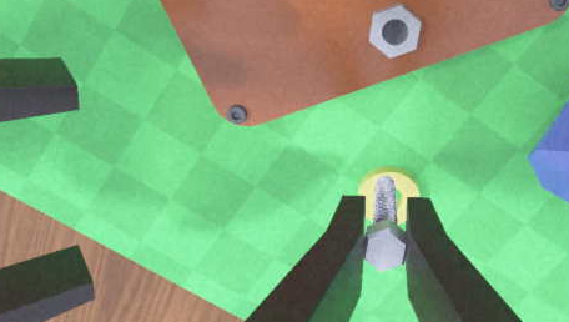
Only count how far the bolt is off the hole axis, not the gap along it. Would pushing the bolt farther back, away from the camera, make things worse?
Yes

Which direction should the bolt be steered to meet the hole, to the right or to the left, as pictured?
It should be steered to the right.

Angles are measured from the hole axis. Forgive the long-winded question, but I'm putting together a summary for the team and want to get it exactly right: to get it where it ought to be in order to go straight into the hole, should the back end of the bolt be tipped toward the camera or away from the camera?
Away

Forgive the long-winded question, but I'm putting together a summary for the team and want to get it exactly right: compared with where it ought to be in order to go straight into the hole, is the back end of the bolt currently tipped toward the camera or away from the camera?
Toward

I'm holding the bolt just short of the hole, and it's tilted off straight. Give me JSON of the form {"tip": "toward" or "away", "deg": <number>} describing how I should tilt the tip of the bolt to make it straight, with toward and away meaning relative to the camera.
{"tip": "toward", "deg": 8}
